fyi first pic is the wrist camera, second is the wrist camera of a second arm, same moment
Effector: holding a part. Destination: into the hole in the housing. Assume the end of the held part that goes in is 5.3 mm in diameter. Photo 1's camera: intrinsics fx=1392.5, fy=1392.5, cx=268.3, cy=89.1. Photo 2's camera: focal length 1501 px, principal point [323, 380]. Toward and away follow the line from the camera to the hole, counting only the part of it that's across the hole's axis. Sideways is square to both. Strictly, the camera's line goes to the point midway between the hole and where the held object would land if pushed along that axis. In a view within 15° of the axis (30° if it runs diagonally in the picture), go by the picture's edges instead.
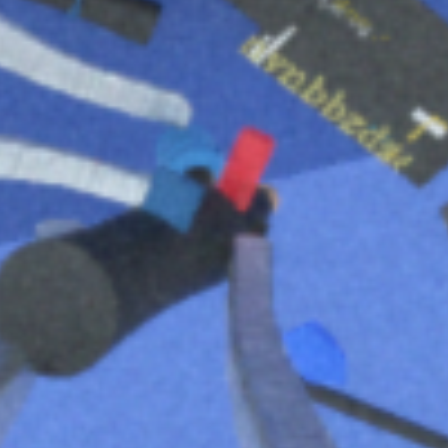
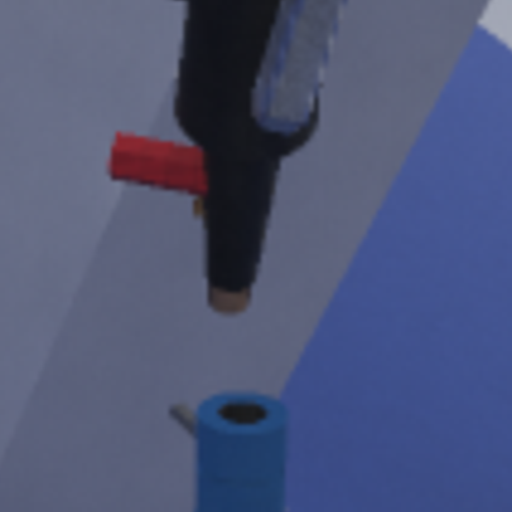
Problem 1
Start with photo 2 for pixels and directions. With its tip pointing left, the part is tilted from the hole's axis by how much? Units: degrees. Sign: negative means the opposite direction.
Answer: 3

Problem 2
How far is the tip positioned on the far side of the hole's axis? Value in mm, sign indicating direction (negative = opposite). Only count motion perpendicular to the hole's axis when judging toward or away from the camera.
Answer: 9

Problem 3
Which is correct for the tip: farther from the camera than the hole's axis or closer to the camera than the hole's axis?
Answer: Farther
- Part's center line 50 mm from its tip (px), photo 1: [141, 262]

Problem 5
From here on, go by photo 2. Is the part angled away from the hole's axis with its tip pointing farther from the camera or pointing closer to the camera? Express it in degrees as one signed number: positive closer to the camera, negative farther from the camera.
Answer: -27

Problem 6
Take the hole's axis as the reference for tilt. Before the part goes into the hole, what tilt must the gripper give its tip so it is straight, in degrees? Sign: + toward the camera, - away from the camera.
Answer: +27°
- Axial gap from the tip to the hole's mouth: 11 mm
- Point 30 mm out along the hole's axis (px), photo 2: [251, 173]
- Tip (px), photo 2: [228, 299]

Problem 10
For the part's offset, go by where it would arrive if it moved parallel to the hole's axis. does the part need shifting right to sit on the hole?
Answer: yes

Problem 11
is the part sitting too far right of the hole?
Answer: no
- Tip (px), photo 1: [264, 199]
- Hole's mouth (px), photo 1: [198, 182]
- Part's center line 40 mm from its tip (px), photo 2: [252, 46]
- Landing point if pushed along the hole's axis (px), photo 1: [254, 183]
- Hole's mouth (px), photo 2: [242, 412]
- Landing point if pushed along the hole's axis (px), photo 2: [226, 378]
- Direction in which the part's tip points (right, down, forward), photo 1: [0.31, -0.09, 0.95]
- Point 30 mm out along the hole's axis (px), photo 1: [218, 231]
